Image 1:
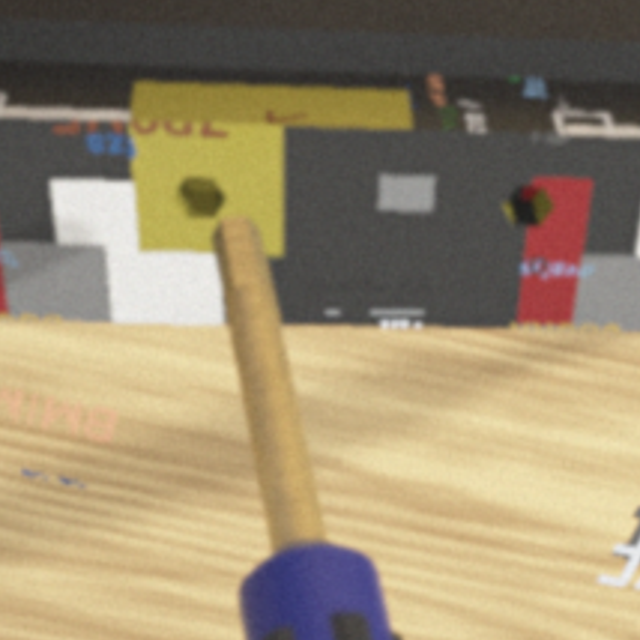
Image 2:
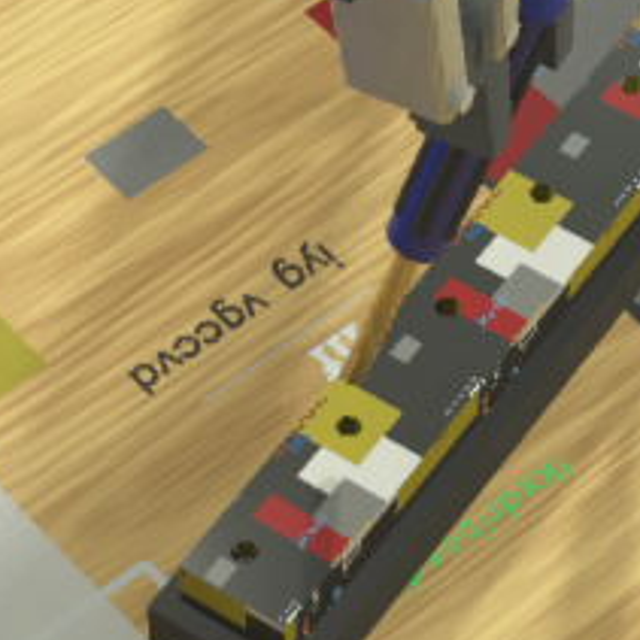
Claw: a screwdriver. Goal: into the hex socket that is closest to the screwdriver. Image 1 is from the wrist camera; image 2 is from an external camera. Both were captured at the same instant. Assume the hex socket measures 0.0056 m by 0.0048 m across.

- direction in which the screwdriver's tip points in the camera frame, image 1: [-0.23, -0.79, 0.57]

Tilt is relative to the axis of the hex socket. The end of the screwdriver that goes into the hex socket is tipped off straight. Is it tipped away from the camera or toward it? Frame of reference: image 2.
toward

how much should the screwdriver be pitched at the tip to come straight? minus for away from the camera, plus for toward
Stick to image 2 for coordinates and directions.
-2°
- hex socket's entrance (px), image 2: [348, 426]
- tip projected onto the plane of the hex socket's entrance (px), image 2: [351, 407]
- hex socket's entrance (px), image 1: [199, 198]
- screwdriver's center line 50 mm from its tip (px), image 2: [427, 214]

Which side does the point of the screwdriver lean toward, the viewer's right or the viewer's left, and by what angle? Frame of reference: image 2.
The viewer's left, 15°

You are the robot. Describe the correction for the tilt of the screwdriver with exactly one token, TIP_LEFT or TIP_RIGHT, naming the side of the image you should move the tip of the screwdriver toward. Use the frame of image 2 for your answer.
TIP_RIGHT
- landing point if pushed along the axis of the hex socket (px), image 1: [237, 180]
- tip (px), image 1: [235, 230]
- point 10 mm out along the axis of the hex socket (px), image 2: [349, 396]

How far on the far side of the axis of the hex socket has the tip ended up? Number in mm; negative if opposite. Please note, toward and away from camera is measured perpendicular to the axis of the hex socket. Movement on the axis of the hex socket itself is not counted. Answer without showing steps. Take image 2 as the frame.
4

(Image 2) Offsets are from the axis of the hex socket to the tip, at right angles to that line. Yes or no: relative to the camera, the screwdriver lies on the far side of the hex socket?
Yes
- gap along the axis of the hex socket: 10 mm
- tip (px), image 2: [351, 377]
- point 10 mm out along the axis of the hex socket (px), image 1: [195, 248]
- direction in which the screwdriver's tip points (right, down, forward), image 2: [-0.28, 0.55, 0.79]
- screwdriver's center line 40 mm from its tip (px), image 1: [301, 553]

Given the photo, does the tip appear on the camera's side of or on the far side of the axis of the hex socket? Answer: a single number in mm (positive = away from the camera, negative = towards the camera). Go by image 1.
-2

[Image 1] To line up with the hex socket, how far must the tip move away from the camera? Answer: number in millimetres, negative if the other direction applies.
2
